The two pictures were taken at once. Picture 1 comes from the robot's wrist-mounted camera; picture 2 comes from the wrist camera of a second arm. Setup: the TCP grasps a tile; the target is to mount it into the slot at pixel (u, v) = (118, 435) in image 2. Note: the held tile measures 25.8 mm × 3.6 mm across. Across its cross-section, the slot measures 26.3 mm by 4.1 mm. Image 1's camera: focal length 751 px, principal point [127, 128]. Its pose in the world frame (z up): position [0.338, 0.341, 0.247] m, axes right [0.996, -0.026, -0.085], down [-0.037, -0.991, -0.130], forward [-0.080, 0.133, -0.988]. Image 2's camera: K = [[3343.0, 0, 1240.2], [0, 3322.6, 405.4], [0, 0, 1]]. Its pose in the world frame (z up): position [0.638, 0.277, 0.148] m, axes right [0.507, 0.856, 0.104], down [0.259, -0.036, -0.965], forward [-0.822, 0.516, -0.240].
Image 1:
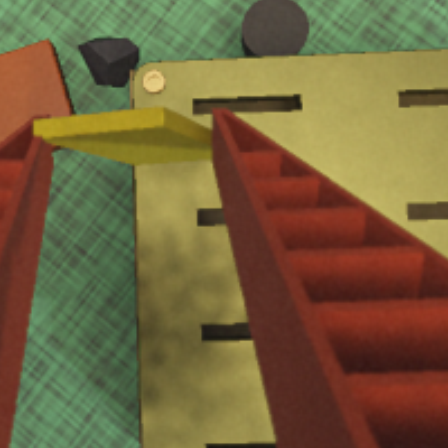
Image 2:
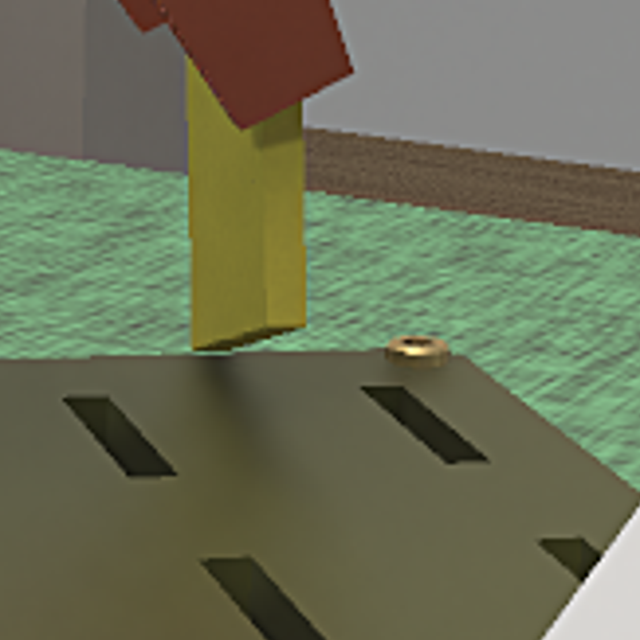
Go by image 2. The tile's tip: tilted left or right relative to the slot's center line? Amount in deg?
right, 2°

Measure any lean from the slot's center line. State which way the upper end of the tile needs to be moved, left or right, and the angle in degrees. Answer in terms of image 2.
Right, 2 degrees

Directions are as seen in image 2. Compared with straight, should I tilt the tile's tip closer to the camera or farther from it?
Farther from the camera.

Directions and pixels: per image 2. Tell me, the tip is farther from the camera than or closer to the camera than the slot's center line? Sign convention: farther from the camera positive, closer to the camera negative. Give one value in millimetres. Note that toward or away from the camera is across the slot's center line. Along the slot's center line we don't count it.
18.4

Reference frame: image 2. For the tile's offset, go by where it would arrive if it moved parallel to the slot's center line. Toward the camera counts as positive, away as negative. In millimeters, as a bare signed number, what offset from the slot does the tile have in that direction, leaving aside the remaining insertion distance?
-18.4

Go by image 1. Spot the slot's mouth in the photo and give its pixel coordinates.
[252, 216]

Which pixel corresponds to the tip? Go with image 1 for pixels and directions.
[185, 154]

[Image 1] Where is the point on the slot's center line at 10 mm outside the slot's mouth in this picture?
[255, 215]

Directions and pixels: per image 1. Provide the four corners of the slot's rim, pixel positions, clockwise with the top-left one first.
[196, 208], [307, 205], [308, 223], [197, 226]

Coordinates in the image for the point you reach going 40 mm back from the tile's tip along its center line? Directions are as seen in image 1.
[114, 129]

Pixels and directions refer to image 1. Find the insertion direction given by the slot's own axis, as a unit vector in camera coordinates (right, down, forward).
[0.08, 0.13, 0.99]

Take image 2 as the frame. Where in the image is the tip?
[247, 340]

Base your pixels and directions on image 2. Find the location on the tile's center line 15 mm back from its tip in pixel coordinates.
[244, 179]

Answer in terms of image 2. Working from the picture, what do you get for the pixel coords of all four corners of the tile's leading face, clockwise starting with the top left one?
[191, 351], [266, 327], [306, 328], [229, 351]

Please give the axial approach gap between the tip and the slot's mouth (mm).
4.3 mm

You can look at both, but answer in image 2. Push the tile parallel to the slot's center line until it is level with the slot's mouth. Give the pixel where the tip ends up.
[245, 384]

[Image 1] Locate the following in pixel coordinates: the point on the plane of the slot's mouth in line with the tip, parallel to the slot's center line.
[185, 155]
